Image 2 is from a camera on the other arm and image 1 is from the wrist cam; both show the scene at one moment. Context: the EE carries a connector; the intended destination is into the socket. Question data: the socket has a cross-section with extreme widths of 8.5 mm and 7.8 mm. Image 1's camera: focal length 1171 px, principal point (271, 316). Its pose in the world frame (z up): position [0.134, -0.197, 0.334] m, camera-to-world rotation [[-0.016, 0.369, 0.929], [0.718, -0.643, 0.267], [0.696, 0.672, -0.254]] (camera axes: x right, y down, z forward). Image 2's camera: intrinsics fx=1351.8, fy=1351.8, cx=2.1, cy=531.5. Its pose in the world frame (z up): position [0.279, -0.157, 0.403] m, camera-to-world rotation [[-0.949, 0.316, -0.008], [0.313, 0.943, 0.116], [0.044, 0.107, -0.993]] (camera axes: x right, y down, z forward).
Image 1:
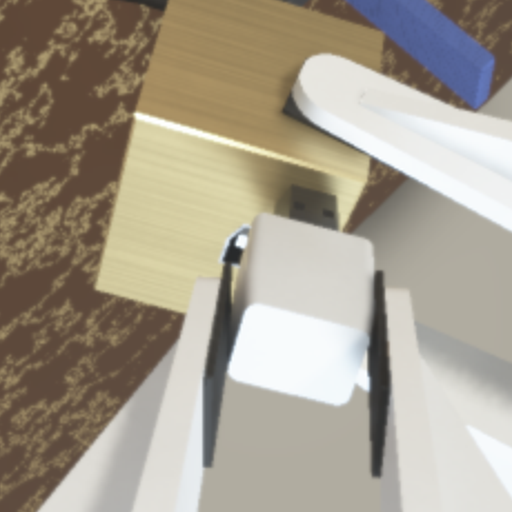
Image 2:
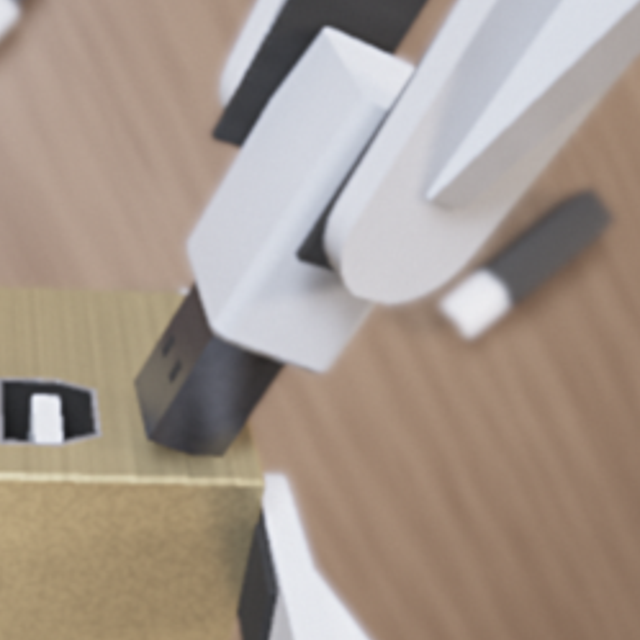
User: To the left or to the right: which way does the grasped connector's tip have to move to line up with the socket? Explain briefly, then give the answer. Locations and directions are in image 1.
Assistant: Leading end at (306, 215), socket at (260, 251)
Gap along the axis ≈ 1.4 mm
Pushed straight in, it lands at (307, 206)
Its miss has a component of 39.2 px to the right
Scale that way ≈ 7.94 px/mm
Offset = 39.2 / 7.94 = 4.9 mm
Answer: Left
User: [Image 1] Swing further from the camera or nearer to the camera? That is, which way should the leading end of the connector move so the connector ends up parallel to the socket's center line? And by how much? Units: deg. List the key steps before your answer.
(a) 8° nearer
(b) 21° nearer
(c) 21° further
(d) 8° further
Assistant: If it were straight, the connector would be seen about 47° from end-on
It's seen about 26° from end-on
Its rear end leans 47 - 26 = 21° nearer to the camera, so its leading end points further from the camera
Answer: b
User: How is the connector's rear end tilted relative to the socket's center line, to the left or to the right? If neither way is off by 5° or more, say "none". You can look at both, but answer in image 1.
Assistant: none
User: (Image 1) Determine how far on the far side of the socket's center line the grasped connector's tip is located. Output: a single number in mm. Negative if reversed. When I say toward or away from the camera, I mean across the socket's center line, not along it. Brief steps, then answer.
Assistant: Image 1: leading end at (306, 215), socket at (260, 251)
Image 2: leading end at (177, 425), socket at (47, 411)
Let g be the gap along the axis, d the offset away from image 1's camera, and s the offset to the right in image 1
s ≈ 4.9 mm
In image 1 it looks -5.4 mm out along the axis: 0.76 g + 0.65 d - 0.01 s = -5.4
In image 2 it looks 10.7 mm across the axis (right is positive): -0.97 d + 0.25 s = 10.7
Solving: g = 1.3 mm, d = -9.8 mm
Answer: -9.8
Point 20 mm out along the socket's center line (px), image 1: (237, 376)
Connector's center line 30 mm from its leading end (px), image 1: (298, 347)
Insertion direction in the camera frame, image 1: [0.13, -0.78, 0.61]
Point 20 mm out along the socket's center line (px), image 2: (66, 197)
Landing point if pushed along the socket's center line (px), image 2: (174, 438)
